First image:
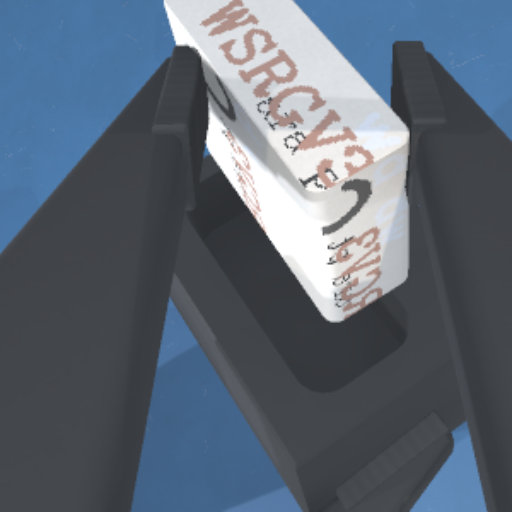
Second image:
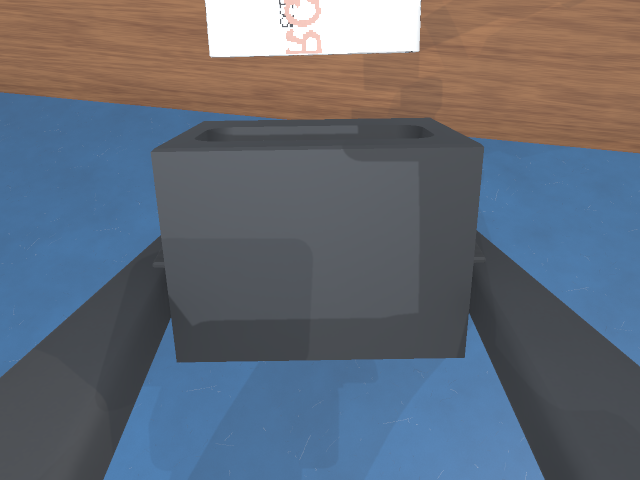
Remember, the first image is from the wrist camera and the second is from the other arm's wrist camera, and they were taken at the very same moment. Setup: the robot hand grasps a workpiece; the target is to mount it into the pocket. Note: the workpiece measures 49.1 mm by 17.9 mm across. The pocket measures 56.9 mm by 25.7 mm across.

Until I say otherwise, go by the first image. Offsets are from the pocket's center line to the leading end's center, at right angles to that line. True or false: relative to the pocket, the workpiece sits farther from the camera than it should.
True
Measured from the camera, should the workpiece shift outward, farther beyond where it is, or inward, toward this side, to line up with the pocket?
Inward
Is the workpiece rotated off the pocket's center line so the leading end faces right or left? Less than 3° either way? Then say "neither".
neither
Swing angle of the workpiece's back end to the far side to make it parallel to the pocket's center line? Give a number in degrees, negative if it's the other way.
-1
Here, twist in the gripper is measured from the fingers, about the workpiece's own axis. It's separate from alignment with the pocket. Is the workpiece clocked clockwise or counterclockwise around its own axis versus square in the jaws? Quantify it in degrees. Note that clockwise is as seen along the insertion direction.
Counterclockwise, 31°
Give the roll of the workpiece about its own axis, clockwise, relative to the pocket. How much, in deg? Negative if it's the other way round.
2
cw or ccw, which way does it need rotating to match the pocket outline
ccw
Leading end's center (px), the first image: [301, 205]
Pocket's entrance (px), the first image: [290, 260]
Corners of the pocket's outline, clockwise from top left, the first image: [173, 197], [270, 141], [423, 330], [315, 406]
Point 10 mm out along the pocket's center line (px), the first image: [285, 236]
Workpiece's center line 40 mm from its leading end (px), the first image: [278, 72]
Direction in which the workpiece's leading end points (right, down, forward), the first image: [0.09, 0.62, 0.78]
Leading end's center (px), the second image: [314, 54]
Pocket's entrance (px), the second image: [314, 132]
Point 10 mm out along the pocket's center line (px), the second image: [313, 90]
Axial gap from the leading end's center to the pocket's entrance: 18 mm
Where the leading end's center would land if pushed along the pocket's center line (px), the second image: [316, 129]
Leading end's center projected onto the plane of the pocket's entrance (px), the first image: [309, 250]
